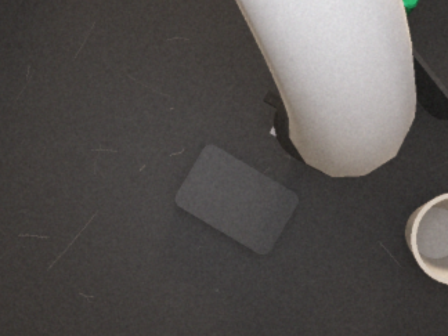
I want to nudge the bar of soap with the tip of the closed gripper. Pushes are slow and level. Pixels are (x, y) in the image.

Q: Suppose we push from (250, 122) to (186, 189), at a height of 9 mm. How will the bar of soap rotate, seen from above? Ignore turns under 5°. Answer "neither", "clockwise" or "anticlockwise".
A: anticlockwise
